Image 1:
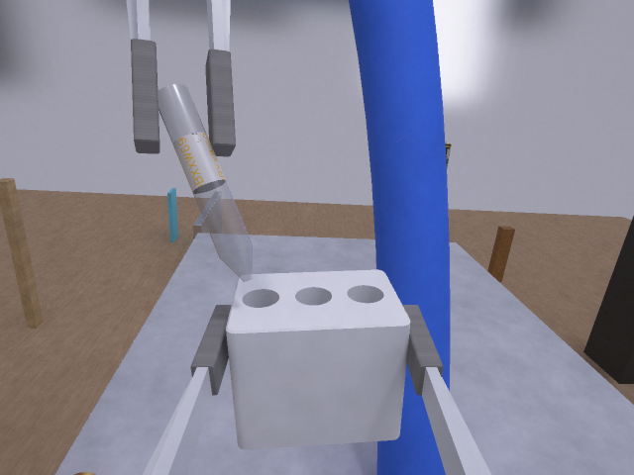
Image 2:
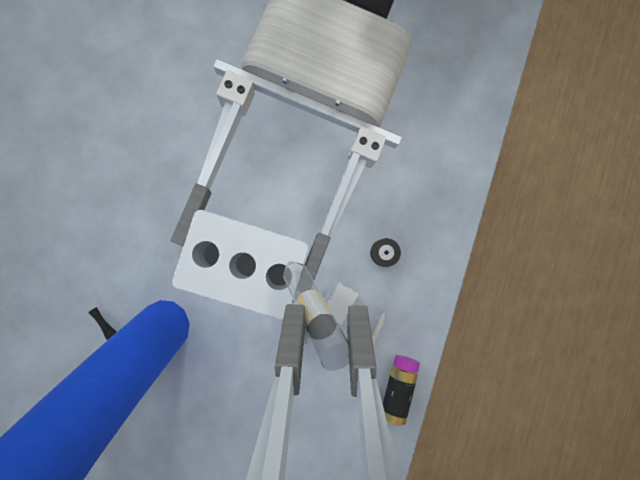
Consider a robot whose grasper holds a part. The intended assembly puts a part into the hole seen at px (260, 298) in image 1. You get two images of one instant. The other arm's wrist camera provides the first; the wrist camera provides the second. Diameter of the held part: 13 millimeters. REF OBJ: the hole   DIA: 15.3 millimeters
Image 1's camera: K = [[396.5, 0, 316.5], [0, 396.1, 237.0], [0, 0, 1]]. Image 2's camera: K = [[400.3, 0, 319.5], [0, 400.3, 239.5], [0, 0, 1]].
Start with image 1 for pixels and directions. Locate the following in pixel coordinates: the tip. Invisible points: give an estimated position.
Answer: [248, 280]
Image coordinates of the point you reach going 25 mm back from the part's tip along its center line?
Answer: [222, 219]
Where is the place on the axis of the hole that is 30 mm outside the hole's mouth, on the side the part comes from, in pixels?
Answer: [256, 229]
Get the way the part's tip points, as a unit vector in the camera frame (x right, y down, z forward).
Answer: [0.38, 0.92, 0.00]
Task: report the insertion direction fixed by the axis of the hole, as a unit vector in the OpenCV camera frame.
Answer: [0.00, 0.93, 0.36]
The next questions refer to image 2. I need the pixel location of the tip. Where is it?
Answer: [290, 263]
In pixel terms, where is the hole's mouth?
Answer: [279, 276]
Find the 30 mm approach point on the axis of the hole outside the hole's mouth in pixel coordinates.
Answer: [278, 280]
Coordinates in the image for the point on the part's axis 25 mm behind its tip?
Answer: [302, 287]
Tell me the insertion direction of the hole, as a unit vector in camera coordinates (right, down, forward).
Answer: [-0.08, 0.04, 1.00]
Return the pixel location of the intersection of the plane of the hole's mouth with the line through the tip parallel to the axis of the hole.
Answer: [289, 262]
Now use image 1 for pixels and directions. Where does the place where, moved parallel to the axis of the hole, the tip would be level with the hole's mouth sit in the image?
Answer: [250, 310]
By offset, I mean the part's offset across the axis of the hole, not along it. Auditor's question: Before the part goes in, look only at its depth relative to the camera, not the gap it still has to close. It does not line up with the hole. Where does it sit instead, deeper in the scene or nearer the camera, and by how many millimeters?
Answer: Nearer the camera, 9.1 mm
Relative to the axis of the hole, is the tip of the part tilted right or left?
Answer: Right
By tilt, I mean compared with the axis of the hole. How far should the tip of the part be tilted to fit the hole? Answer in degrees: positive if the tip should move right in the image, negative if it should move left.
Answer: -18°
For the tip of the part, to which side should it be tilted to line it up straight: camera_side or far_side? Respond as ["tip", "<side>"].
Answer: ["tip", "far_side"]
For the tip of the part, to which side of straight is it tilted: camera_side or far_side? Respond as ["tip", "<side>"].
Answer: ["tip", "camera_side"]
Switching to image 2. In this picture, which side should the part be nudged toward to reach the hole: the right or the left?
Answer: It should be nudged toward the left.
